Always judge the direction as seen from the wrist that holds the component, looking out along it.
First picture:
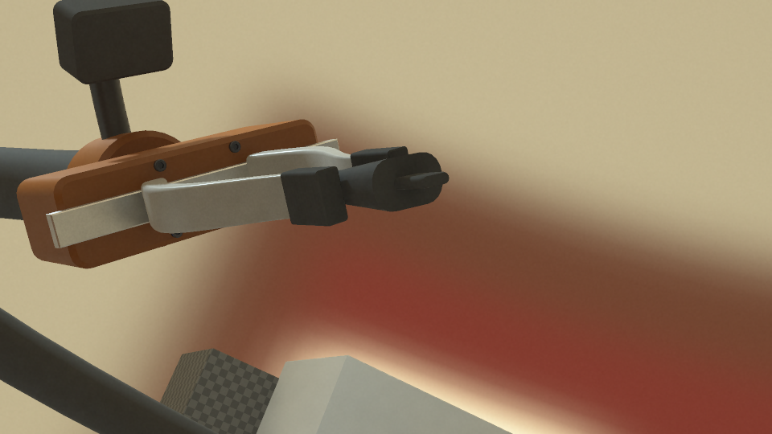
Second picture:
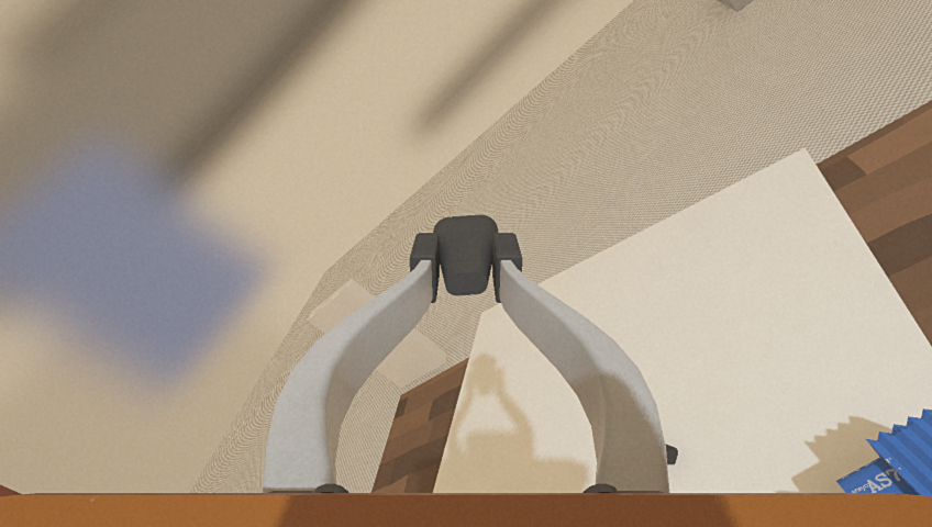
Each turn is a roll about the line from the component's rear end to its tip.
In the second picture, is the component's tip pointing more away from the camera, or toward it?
Away
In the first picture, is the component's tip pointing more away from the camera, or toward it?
Toward
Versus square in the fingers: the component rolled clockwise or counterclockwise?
Counterclockwise
